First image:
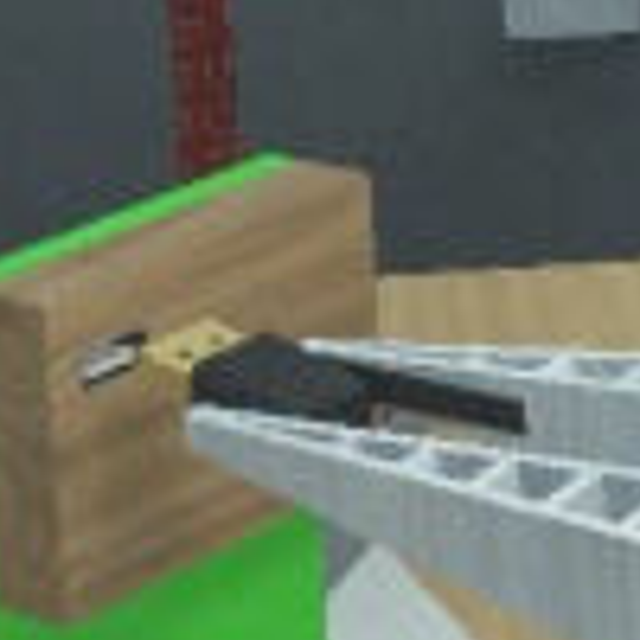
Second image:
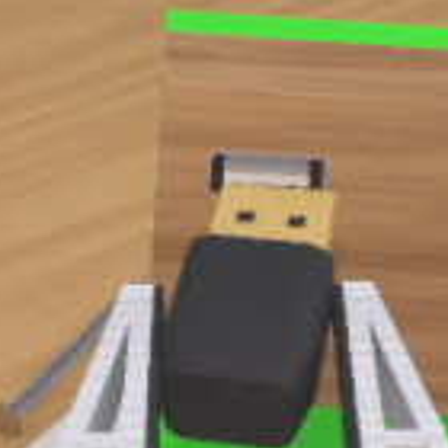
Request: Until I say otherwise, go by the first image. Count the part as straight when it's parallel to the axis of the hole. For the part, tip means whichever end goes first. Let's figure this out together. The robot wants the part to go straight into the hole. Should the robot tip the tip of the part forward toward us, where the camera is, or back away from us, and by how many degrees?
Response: Forward toward us, 6 degrees.
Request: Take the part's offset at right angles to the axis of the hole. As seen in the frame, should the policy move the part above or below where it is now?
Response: Below
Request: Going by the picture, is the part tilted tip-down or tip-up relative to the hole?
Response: tip-up
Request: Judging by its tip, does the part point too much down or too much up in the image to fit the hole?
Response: up
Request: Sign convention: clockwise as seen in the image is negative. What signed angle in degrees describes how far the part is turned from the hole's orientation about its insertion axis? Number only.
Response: 5
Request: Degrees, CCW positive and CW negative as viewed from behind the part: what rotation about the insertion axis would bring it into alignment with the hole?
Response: -5°
